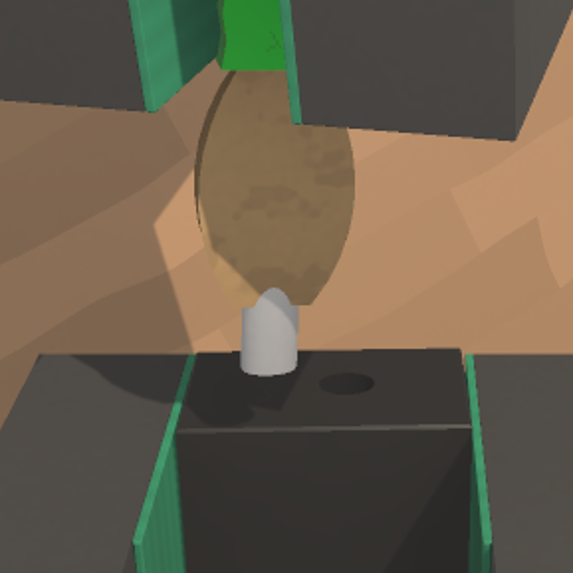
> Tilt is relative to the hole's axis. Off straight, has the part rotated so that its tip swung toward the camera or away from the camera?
Toward the camera
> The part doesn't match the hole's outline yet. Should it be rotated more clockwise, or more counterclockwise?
It should be rotated more clockwise.
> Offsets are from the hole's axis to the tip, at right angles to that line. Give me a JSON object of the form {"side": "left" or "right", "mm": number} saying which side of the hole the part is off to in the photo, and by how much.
{"side": "left", "mm": 5.4}
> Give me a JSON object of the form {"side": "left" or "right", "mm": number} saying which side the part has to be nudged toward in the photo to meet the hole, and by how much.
{"side": "right", "mm": 5.4}
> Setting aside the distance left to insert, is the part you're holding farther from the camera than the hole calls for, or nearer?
Nearer
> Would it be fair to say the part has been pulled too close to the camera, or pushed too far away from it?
pulled
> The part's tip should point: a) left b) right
b
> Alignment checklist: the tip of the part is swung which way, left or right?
left
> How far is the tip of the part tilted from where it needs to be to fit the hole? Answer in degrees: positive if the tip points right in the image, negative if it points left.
-3.7°
